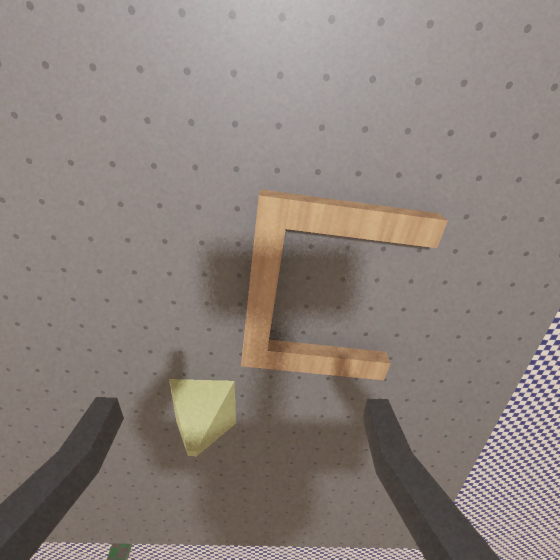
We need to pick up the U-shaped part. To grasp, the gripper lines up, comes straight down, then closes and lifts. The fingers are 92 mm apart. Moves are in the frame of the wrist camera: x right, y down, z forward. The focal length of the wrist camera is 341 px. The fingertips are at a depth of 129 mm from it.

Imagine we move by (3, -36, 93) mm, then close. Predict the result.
It's held firmly, and lifts cleanly.

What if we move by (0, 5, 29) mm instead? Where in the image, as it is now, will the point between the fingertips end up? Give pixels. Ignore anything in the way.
(249, 394)

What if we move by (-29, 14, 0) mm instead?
(166, 447)
